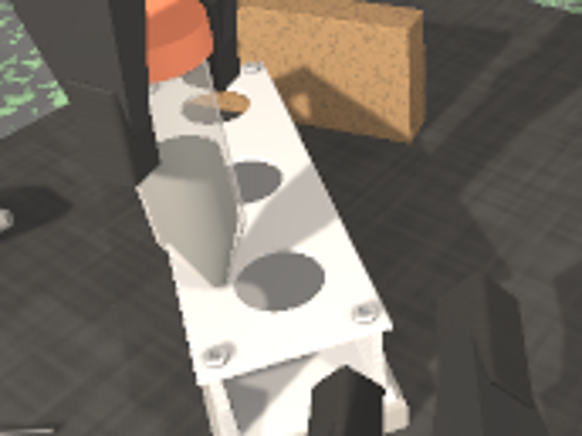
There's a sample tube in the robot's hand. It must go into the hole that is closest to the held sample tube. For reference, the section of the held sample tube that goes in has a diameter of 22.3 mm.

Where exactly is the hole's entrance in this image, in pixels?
(279, 278)

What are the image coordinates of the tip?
(218, 282)

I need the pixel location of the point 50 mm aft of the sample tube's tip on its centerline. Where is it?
(168, 120)

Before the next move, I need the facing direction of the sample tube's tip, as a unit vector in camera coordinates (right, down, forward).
[0.03, 0.69, 0.72]

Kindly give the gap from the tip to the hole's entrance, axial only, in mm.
1.2 mm
